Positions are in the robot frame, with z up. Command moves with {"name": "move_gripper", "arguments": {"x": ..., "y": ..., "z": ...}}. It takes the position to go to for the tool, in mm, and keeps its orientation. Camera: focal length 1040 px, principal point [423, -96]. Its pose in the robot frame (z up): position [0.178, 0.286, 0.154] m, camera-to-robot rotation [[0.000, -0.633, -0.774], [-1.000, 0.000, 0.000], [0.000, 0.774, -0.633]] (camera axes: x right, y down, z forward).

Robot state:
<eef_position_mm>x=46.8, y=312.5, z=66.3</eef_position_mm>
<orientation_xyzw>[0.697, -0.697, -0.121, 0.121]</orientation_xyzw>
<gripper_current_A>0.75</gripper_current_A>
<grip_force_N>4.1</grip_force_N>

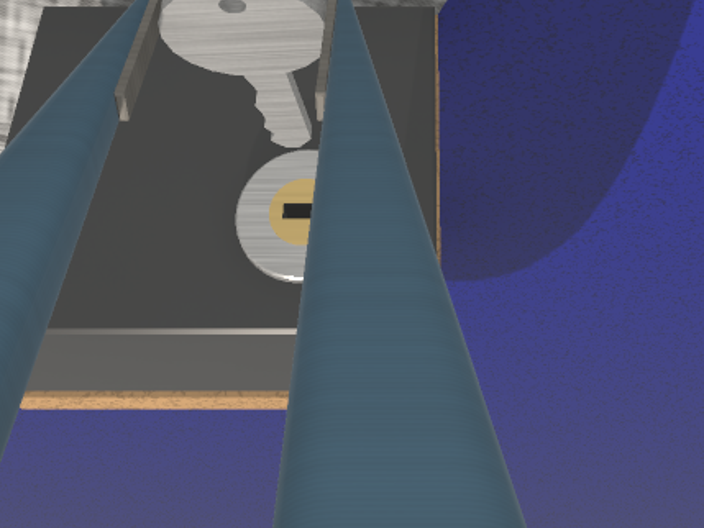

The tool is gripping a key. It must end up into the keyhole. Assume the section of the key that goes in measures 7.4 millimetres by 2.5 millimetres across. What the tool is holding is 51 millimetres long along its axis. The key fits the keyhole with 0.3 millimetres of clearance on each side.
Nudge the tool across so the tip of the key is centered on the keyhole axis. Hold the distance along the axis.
{"name": "move_gripper", "arguments": {"x": 46.8, "y": 312.6, "z": 69.7}}
